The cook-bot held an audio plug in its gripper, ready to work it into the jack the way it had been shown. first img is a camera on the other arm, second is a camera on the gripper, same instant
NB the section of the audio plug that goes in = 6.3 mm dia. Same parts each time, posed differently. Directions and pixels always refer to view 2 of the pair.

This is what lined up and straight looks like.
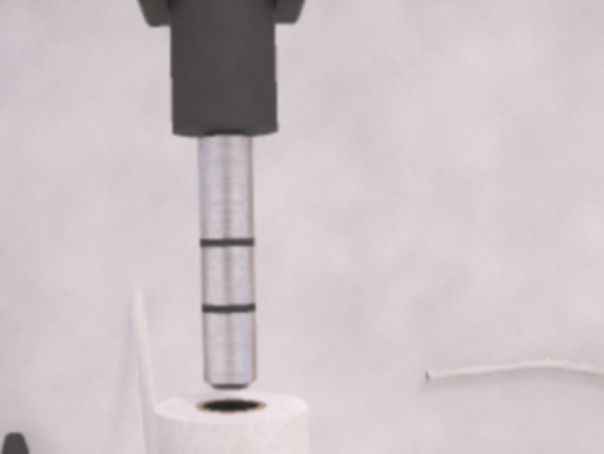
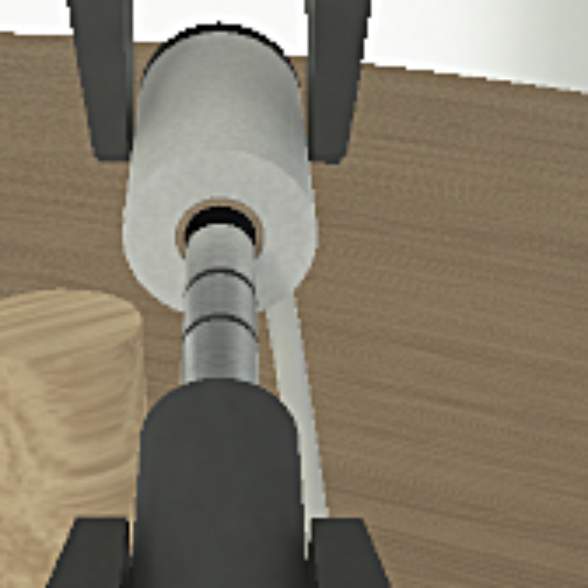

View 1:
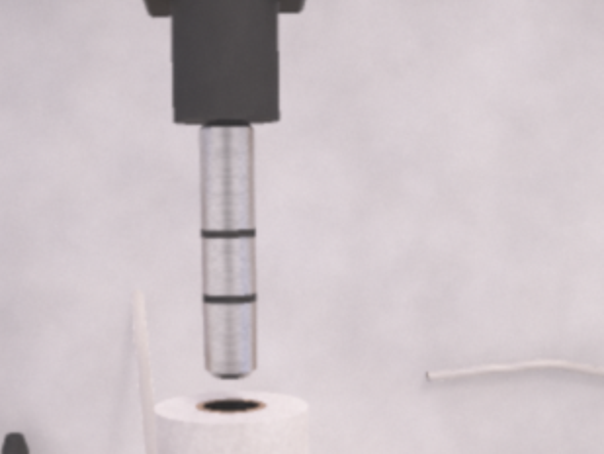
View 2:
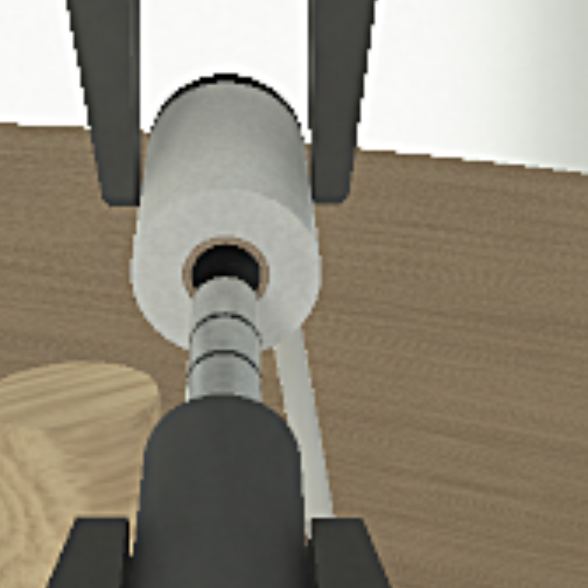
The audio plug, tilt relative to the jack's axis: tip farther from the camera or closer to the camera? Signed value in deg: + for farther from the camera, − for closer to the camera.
4

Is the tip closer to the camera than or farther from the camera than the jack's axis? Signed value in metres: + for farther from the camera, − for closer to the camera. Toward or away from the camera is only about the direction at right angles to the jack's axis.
0.0013

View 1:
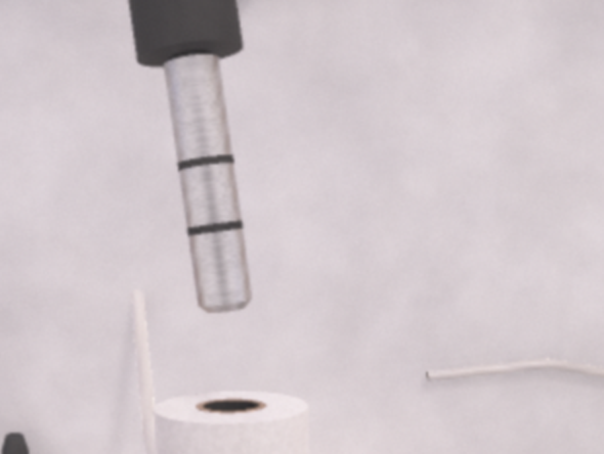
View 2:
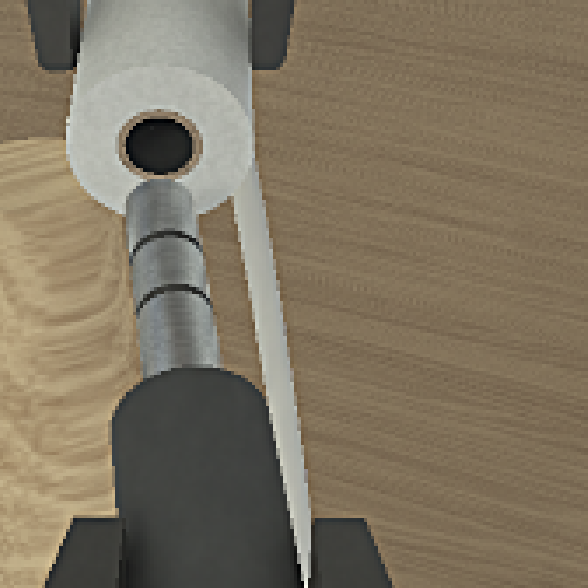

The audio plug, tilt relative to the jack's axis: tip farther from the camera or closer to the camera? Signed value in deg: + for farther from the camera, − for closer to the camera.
1

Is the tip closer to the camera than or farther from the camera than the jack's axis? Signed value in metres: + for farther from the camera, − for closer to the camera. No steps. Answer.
-0.0014

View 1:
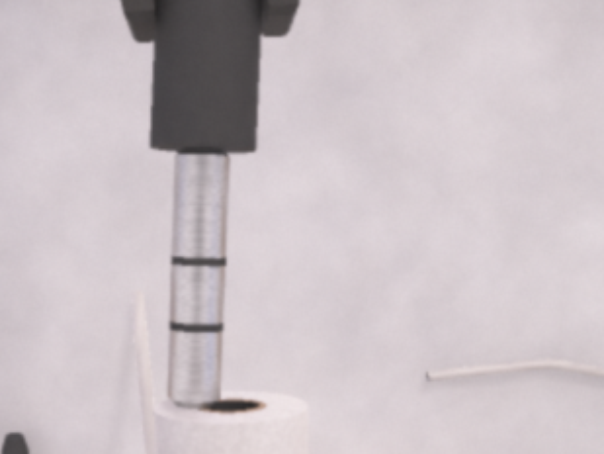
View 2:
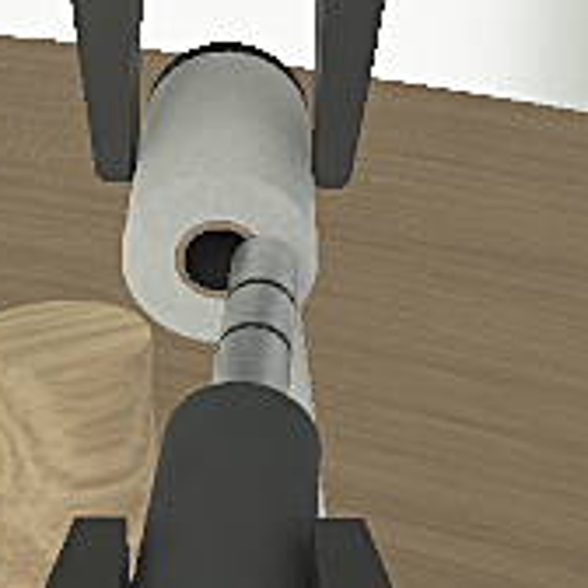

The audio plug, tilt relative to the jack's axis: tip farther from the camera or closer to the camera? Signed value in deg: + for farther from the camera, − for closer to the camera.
1

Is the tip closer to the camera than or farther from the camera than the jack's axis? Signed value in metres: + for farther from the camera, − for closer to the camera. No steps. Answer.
-0.0002
